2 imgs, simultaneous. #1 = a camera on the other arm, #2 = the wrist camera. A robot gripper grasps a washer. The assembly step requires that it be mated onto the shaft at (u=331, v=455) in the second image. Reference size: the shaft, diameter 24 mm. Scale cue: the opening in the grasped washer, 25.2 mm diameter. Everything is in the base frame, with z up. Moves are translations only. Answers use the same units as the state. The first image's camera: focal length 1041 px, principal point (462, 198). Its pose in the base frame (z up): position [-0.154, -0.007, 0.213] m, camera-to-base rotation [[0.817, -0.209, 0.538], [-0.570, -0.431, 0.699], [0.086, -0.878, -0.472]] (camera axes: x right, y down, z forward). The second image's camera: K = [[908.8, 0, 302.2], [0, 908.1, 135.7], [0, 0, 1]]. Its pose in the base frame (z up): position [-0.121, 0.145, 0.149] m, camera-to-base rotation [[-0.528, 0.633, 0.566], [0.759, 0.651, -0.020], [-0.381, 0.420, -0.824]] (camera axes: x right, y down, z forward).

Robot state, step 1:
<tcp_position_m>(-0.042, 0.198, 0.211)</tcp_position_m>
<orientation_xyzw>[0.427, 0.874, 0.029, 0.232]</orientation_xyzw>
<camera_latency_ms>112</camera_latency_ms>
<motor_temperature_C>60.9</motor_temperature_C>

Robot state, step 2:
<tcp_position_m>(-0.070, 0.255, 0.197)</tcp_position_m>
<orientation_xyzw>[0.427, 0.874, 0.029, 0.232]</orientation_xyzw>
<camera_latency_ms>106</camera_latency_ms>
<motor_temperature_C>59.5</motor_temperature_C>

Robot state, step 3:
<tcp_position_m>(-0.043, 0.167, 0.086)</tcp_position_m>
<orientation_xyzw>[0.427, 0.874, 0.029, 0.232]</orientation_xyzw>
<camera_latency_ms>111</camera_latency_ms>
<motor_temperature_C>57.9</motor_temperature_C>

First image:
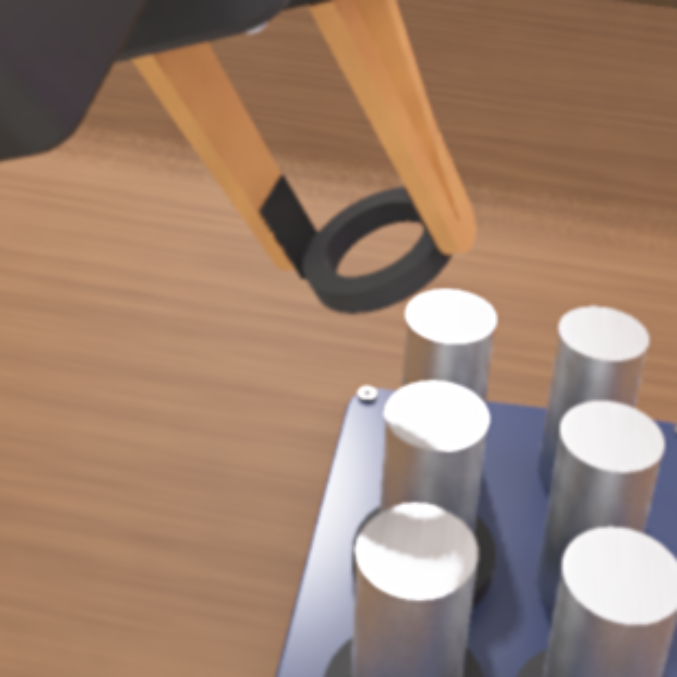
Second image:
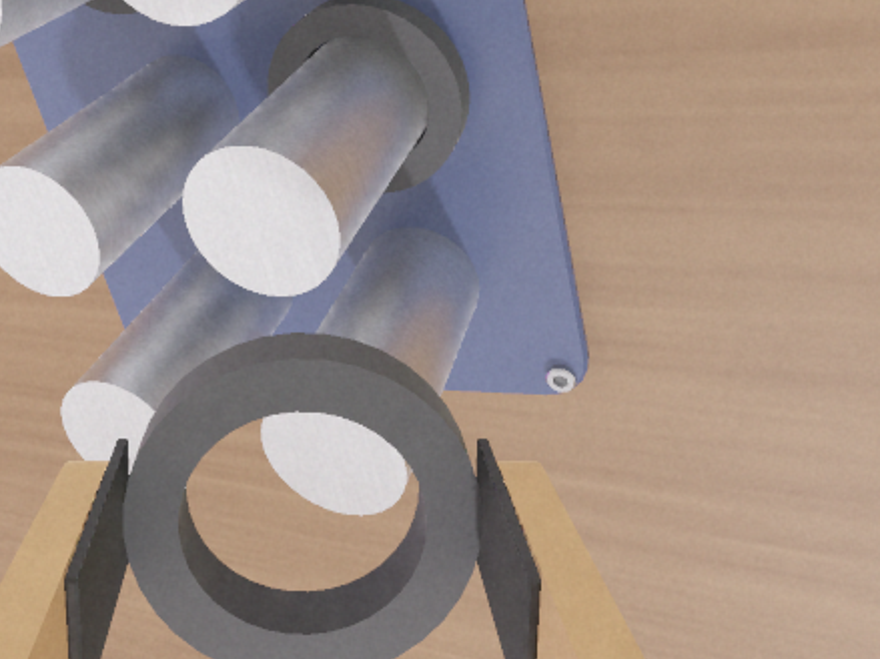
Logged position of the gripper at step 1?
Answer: (-0.042, 0.198, 0.211)
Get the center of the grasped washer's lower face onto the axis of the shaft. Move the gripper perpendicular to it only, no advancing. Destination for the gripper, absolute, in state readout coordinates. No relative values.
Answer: (-0.015, 0.177, 0.086)
